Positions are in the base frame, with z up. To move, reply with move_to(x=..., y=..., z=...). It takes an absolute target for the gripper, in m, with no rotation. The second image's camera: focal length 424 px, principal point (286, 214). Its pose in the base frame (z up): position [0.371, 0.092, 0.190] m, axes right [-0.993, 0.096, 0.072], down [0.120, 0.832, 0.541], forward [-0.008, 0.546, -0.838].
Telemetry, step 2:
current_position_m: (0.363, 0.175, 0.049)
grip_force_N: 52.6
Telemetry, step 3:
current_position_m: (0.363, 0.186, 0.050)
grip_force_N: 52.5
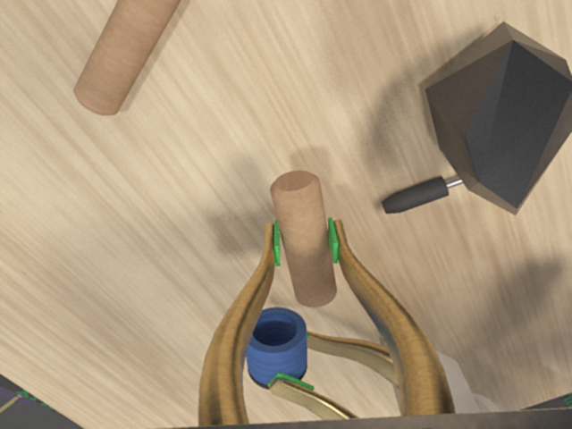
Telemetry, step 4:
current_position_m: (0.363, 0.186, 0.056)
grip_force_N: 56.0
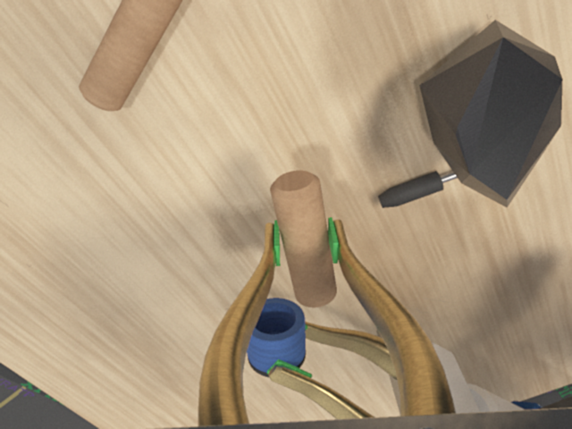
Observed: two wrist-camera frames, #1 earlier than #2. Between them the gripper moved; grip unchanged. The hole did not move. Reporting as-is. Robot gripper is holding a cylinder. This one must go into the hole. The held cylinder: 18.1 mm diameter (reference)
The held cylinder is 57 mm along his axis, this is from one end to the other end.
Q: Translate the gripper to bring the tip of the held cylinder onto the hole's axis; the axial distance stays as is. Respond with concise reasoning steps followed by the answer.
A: Now at (0.363, 0.186, 0.056)
Move by (0.019, -0.001, 0.000)
x: 0.363 + 0.019 = 0.382
y: 0.186 - 0.001 = 0.185
z: 0.056 + 0.000 = 0.056
Answer: move_to(x=0.382, y=0.185, z=0.056)

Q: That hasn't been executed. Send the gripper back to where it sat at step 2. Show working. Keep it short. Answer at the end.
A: Now at (0.363, 0.186, 0.056)
Move by (0.000, -0.011, -0.007)
x: 0.363 + 0.000 = 0.363
y: 0.186 - 0.011 = 0.175
z: 0.056 - 0.007 = 0.049
Answer: move_to(x=0.363, y=0.175, z=0.049)
